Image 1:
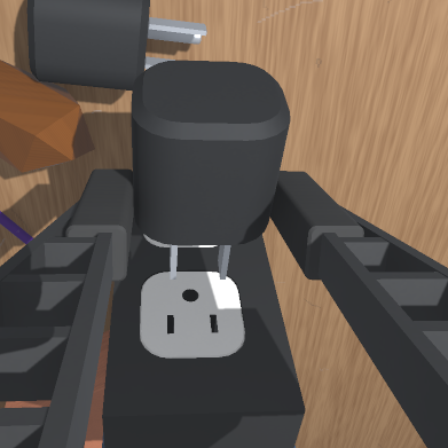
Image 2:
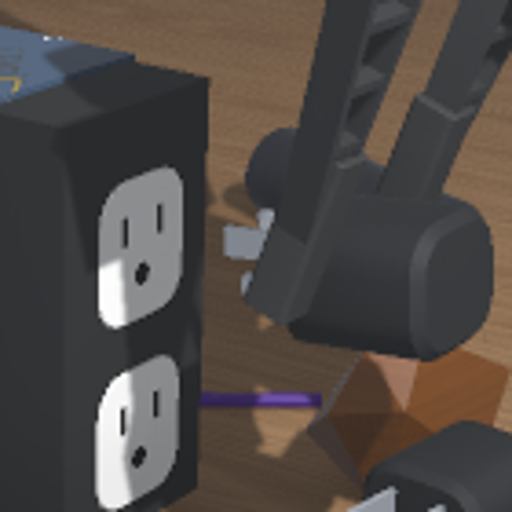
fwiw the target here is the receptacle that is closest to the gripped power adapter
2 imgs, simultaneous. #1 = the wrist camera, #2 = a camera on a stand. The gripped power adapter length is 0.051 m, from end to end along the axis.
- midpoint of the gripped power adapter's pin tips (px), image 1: (196, 255)
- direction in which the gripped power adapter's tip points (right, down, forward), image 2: [-0.80, -0.16, 0.57]
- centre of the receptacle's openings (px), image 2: (142, 247)
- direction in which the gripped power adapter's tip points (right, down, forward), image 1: [-0.06, 0.75, 0.65]
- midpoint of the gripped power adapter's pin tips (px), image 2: (244, 256)
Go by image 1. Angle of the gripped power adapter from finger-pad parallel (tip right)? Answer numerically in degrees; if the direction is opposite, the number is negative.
0.2
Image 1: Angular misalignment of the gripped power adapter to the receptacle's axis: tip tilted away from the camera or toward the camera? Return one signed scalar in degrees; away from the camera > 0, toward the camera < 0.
6.0
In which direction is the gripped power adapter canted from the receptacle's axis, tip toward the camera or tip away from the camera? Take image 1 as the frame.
away
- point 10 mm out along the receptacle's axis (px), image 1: (193, 287)
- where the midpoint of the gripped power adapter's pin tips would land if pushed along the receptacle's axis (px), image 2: (143, 230)
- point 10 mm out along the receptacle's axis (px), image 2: (180, 257)
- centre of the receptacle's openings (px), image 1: (191, 310)
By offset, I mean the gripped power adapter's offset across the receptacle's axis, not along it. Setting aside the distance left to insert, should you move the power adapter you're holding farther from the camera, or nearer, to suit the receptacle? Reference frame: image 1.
Farther
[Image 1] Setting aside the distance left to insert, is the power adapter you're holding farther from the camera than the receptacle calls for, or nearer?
Nearer
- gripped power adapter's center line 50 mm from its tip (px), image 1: (210, 95)
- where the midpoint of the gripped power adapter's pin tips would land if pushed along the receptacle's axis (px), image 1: (191, 320)
